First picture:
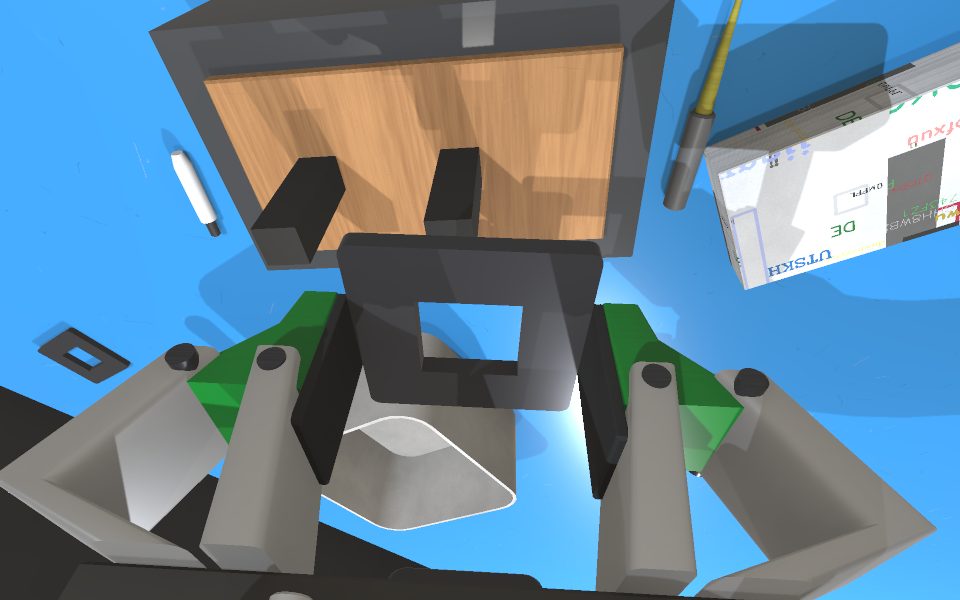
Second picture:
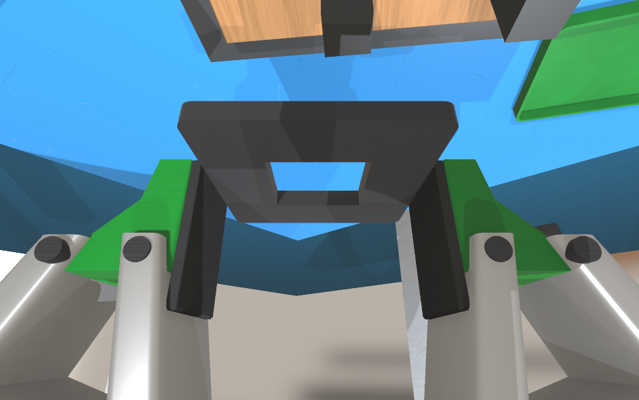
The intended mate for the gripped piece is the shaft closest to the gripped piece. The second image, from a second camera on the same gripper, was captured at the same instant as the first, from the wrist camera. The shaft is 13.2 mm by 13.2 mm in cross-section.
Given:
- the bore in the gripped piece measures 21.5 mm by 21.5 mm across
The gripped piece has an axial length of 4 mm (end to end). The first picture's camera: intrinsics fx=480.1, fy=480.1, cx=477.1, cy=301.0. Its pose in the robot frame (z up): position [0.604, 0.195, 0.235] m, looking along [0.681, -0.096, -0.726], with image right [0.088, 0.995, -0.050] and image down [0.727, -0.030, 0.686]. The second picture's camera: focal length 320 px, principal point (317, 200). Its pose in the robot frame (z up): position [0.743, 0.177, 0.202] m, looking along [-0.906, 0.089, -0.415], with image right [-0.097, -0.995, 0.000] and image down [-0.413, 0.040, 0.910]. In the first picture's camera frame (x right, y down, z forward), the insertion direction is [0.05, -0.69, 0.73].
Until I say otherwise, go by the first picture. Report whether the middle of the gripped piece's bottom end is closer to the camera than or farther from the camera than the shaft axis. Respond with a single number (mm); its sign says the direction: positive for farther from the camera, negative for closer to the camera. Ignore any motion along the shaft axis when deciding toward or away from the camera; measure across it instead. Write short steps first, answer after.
The first picture: leading end at (470, 326), shaft at (450, 240)
The second picture: leading end at (317, 170), shaft at (347, 35)
Let g be the gap along the axis, d the offset away from the first picture's camera, and s the offset to the right in the first picture
s ≈ 7.3 mm
In the first picture it looks 17.5 mm out along the axis: 0.6 g + 0.8 d - 0.04 s = 17.5
In the second picture it looks 27.6 mm out along the axis: 0.62 g - 0.76 d - 0.19 s = 27.6
Solving: g = 38.6 mm, d = -6.7 mm
So: -6.7

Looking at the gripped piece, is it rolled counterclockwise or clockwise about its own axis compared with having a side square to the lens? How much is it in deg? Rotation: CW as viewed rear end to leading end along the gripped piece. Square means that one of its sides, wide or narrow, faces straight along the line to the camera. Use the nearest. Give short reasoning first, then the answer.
Across its leading end, its midline runs from (360, 321) to (581, 331)
Square to the camera, that would run from (359, 317) to (580, 335)
So it's rolled about 3° counterclockwise
So: counterclockwise, 3°

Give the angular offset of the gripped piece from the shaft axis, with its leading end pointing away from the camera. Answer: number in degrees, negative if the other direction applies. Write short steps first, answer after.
If it were straight, the gripped piece would be seen about 46° from end-on
It's seen about 46° from end-on
Its rear end leans 46 - 46 = 0°
So: 0

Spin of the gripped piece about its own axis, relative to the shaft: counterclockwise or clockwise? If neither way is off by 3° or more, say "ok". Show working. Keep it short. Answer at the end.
Across its leading end, its midline runs from (360, 321) to (581, 331)
Matched to the shaft, that would run from (362, 329) to (582, 323)
So it's rolled about 6° clockwise
So: clockwise

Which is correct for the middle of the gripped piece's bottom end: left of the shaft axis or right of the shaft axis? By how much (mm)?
right, 7.3 mm

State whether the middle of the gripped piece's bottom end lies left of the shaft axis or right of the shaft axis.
right
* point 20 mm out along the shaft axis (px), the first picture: (443, 287)
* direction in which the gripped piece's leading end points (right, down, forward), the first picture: [0.05, -0.69, 0.73]
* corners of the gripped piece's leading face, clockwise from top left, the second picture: (177, 99), (458, 99), (396, 209), (239, 209)
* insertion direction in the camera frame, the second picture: [0.00, -0.91, 0.41]
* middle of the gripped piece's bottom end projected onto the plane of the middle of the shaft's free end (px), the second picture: (317, 52)
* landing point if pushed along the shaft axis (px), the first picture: (478, 224)
